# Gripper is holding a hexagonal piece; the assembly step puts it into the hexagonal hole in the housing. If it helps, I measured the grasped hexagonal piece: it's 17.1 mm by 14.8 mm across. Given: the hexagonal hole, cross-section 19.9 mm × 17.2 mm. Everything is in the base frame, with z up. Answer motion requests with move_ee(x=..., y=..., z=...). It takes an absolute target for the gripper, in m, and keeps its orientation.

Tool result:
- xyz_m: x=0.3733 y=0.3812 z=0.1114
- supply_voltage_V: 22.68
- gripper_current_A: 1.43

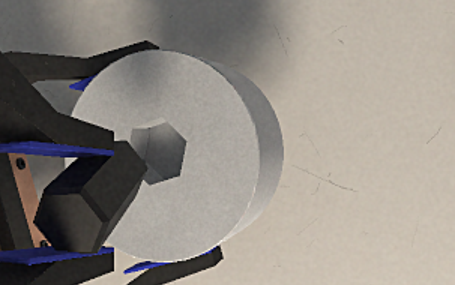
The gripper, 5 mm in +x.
move_ee(x=0.3783, y=0.3812, z=0.1114)
